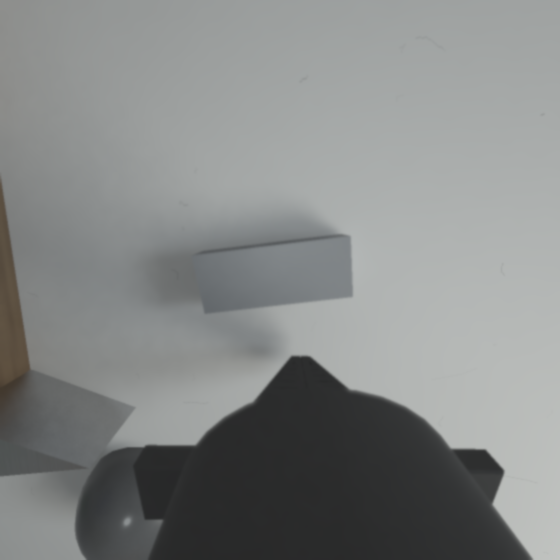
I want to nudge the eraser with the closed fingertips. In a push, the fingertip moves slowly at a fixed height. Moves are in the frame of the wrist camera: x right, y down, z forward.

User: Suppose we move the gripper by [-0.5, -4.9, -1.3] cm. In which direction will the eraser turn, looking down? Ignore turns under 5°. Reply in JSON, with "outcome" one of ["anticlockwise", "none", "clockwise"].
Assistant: {"outcome": "anticlockwise"}
